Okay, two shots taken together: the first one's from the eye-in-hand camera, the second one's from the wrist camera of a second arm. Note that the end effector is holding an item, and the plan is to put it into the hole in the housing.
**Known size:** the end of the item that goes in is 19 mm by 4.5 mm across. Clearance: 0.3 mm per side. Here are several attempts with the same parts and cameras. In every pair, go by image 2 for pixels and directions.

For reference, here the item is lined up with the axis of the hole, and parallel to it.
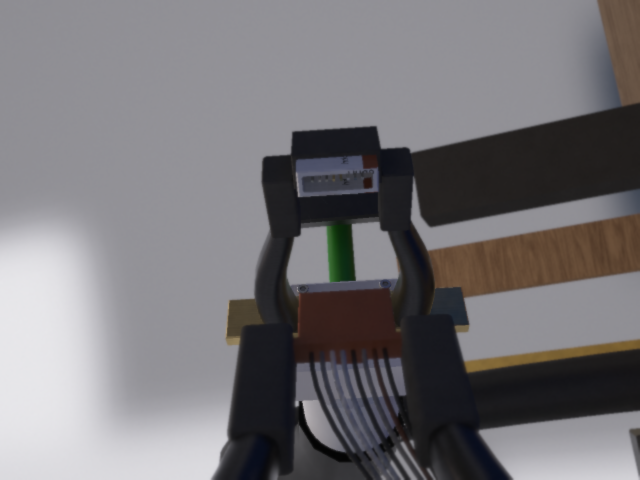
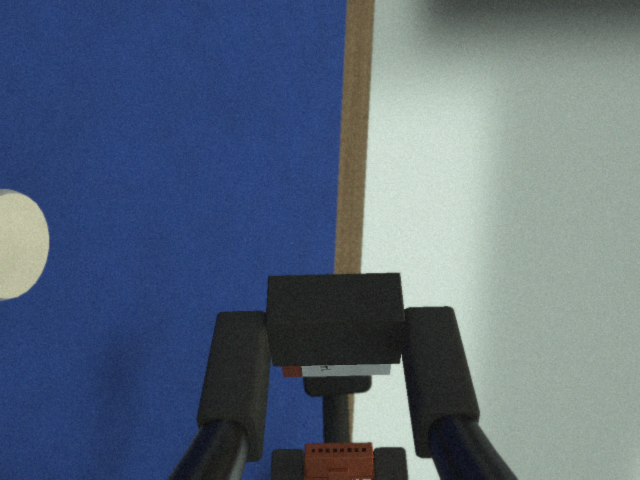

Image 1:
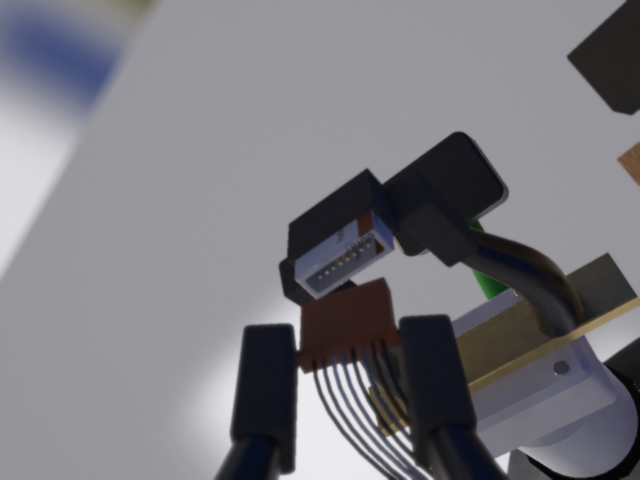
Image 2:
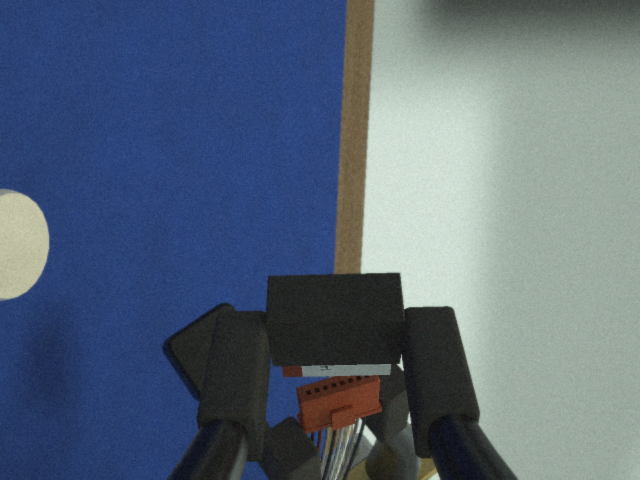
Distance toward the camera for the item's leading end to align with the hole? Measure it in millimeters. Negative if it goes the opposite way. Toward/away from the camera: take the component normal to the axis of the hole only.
0
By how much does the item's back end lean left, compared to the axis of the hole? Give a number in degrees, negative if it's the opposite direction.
-0.7
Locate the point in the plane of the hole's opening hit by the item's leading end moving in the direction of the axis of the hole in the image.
(337, 359)
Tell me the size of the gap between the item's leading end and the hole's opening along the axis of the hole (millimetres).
11 mm

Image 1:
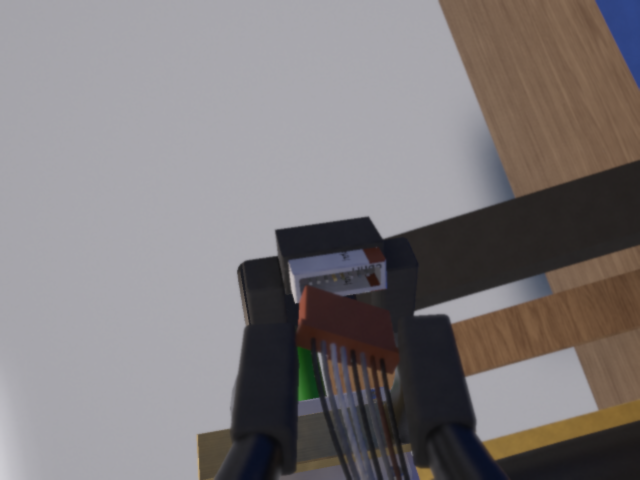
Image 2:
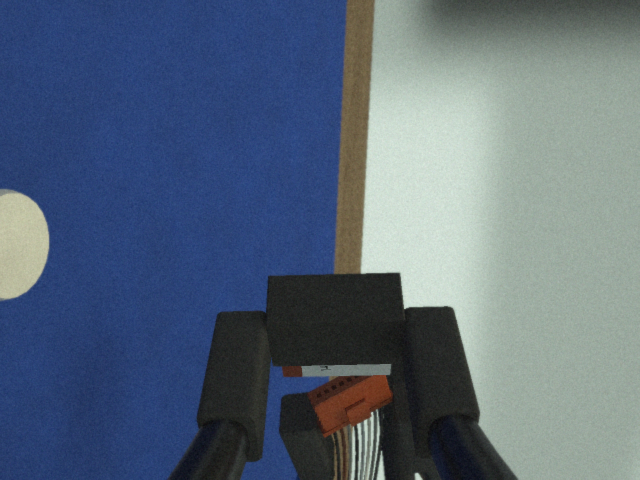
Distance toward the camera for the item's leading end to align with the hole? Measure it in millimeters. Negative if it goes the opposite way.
+3
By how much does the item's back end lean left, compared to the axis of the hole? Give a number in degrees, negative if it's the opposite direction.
-9.5
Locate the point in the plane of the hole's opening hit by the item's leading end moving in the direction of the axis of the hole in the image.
(345, 347)
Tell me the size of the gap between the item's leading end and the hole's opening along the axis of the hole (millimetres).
16 mm

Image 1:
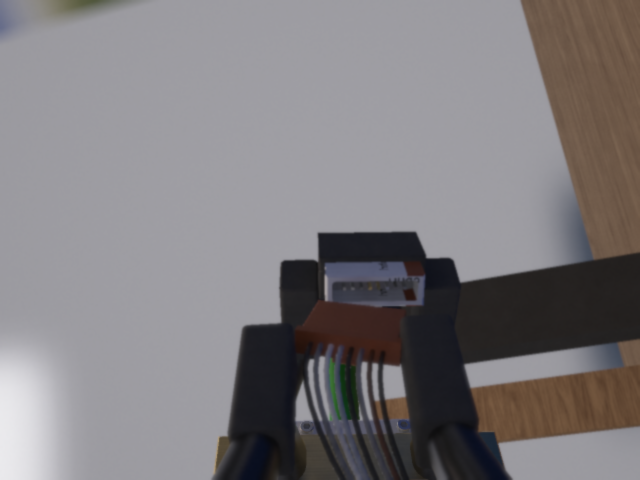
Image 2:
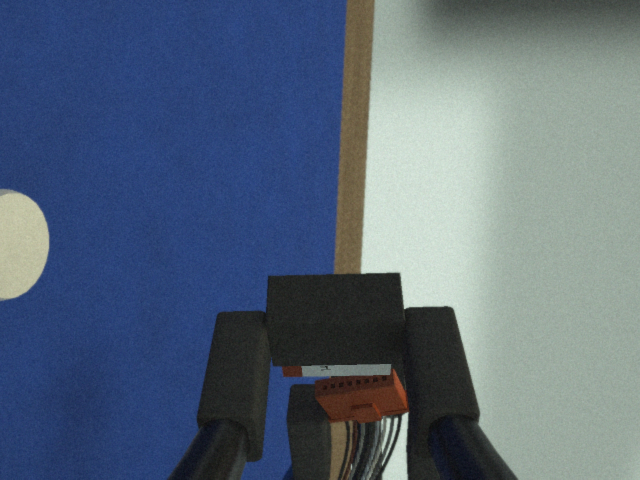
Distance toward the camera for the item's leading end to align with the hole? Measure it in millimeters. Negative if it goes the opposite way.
0
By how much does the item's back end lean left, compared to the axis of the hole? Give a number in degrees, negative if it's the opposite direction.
-14.5
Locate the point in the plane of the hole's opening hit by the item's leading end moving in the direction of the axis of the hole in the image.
(354, 360)
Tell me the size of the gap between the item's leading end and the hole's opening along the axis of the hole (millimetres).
10 mm

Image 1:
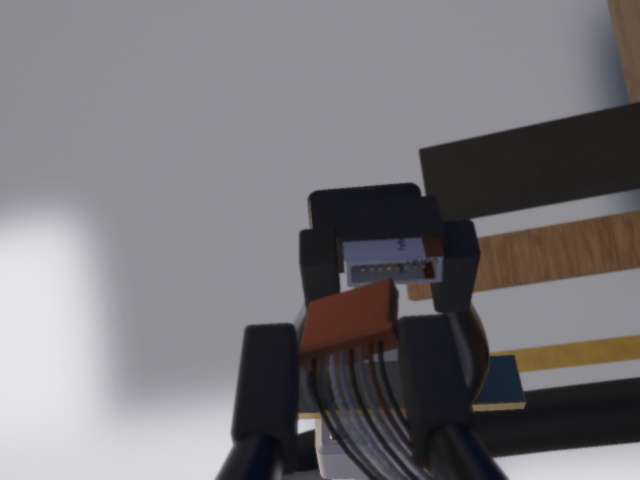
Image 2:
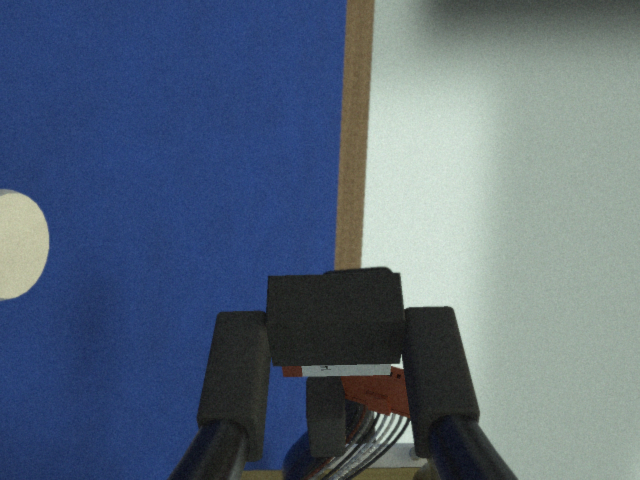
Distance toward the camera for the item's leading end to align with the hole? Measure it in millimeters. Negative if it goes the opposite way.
+5
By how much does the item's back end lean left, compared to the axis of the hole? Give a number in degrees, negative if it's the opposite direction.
-7.3
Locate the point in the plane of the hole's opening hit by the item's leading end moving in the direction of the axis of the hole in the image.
(380, 342)
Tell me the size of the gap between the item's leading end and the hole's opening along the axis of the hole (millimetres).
13 mm

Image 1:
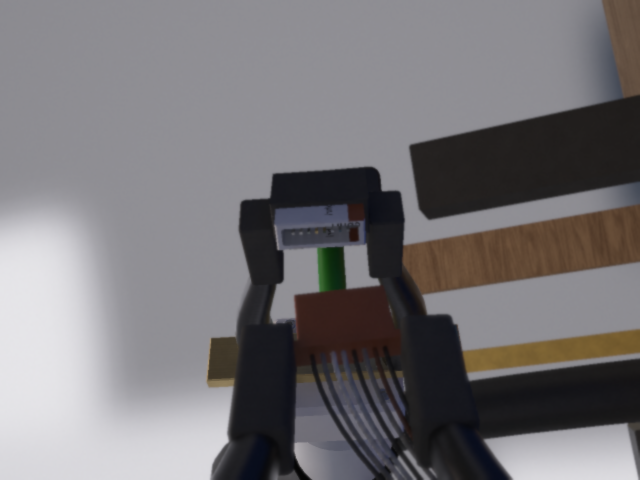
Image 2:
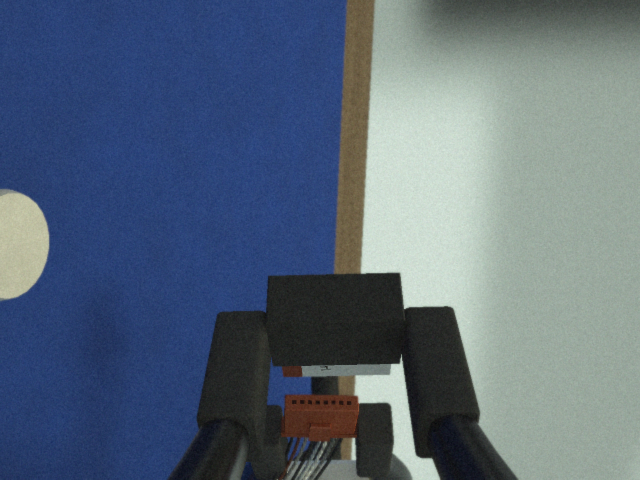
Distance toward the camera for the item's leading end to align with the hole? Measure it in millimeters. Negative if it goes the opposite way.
+4
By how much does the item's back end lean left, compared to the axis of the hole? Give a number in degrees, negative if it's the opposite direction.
+4.4
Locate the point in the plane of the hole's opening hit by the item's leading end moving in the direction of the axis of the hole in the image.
(317, 343)
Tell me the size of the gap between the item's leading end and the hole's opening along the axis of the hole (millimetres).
29 mm
